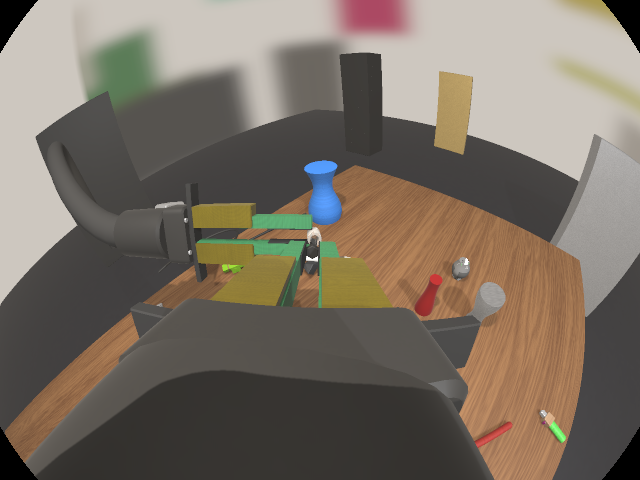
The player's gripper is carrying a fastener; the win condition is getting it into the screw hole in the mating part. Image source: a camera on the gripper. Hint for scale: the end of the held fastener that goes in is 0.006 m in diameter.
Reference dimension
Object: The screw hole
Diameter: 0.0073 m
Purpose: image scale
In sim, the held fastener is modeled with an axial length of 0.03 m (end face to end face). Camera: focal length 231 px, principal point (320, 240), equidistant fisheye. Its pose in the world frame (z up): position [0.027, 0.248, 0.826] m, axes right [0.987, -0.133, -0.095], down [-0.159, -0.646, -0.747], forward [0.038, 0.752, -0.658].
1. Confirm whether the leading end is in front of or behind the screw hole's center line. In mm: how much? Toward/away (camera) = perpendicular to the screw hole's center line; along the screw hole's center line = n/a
Behind, 0.5 mm
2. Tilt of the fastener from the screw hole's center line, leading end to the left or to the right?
Right
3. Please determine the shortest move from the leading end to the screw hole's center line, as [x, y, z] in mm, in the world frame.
[1.2, 0.2, 0.5]
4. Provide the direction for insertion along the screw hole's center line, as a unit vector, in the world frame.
[0.00, 0.91, -0.41]
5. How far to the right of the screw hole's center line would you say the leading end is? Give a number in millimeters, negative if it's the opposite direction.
-1.2
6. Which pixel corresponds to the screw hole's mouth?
(314, 239)
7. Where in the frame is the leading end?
(313, 241)
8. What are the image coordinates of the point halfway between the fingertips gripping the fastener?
(312, 249)
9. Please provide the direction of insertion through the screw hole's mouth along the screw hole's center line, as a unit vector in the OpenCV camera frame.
[-0.08, -0.28, 0.96]
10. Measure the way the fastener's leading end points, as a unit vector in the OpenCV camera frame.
[0.01, -0.28, 0.96]
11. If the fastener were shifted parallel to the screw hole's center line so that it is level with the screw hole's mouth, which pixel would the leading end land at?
(313, 240)
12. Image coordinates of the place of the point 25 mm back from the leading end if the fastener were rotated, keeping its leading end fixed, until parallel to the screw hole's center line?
(315, 250)
